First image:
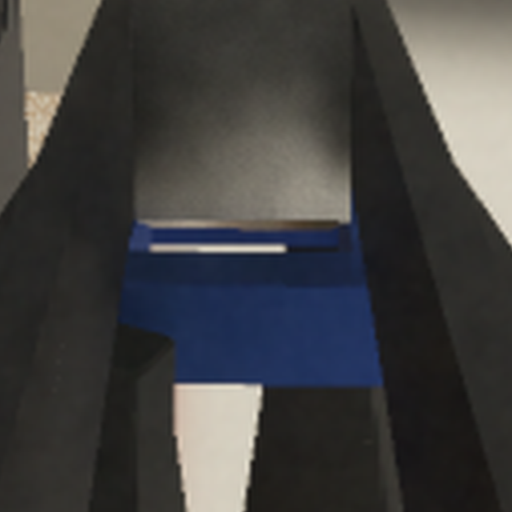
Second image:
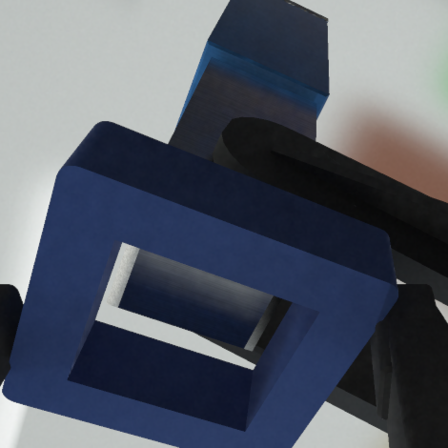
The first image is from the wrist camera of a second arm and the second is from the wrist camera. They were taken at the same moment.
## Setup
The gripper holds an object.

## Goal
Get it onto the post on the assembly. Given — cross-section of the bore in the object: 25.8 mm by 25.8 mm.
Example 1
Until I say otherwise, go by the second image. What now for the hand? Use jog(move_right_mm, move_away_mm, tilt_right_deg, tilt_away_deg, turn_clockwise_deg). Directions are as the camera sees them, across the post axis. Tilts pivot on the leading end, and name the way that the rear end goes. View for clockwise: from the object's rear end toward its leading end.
jog(-0.2, 0.1, 0, 0, 0)

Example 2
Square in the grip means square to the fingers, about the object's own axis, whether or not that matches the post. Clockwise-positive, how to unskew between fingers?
-25.2°

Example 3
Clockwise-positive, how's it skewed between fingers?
+25.2°
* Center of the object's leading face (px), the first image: (242, 204)
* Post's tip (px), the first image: (244, 192)
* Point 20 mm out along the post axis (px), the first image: (244, 340)
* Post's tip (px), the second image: (203, 282)
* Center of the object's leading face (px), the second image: (203, 288)
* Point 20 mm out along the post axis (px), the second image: (175, 389)
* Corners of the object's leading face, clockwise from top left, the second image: (96, 114), (394, 233), (278, 411), (34, 337)
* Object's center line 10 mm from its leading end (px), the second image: (190, 337)
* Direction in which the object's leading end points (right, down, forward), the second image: [0.00, -0.54, 0.84]
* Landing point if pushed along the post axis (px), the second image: (205, 282)
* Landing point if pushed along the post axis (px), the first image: (242, 193)

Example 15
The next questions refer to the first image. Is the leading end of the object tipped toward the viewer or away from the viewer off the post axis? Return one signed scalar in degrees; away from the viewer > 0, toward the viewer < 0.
0.0

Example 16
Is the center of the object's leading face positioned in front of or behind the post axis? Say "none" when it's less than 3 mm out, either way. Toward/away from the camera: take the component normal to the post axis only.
none
